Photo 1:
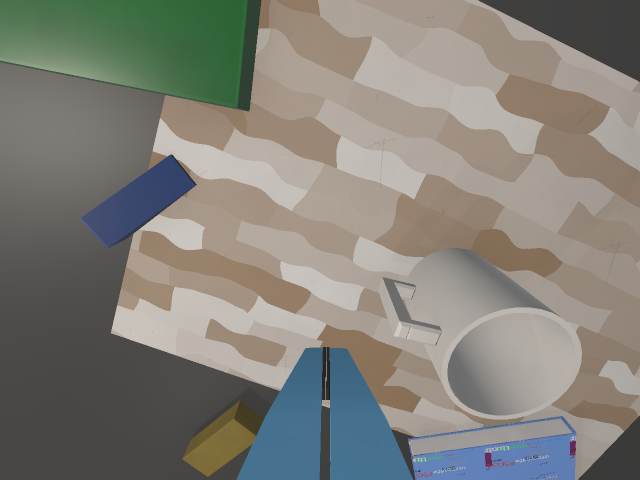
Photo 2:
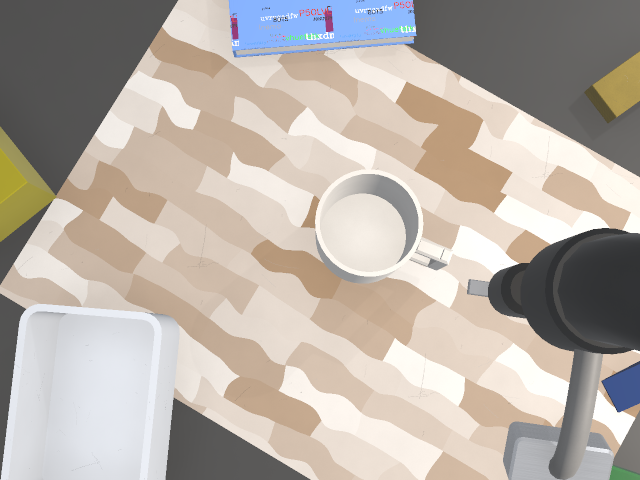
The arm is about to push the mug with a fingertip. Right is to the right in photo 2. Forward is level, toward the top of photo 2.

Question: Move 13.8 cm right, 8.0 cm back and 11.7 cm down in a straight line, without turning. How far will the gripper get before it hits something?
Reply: All the way
